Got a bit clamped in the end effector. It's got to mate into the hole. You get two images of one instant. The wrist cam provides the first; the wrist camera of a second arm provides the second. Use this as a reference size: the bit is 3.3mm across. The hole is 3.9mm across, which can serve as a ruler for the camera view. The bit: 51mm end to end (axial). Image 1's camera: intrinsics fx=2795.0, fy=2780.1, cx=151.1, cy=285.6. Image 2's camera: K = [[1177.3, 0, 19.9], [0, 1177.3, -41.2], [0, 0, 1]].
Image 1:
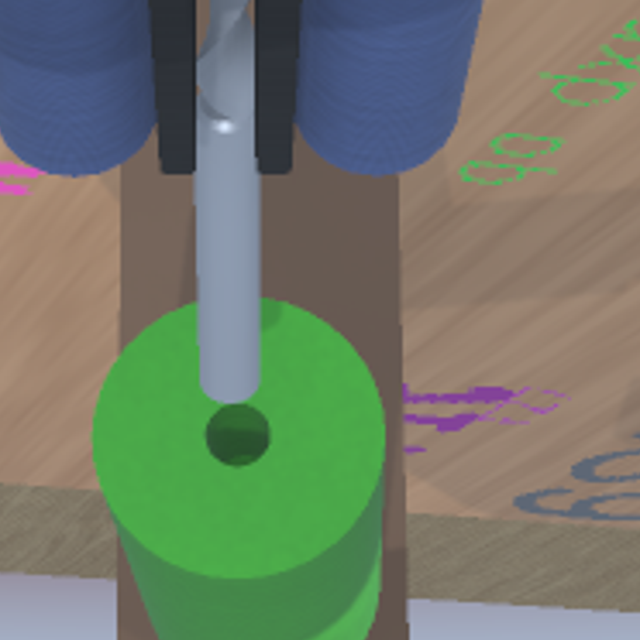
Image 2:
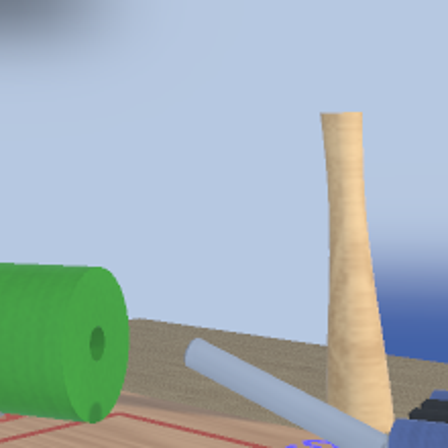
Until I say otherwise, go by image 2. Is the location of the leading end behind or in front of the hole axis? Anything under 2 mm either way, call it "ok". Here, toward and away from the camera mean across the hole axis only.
ok
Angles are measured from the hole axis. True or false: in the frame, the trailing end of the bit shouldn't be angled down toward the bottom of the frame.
True
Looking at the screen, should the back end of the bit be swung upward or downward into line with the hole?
upward
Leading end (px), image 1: (229, 383)
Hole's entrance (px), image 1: (237, 434)
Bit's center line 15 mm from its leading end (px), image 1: (227, 206)
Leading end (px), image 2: (190, 350)
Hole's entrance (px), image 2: (97, 343)
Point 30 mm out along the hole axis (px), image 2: (355, 363)
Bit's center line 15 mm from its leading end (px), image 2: (314, 415)
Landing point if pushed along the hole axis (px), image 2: (97, 343)
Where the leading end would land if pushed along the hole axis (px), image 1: (238, 435)
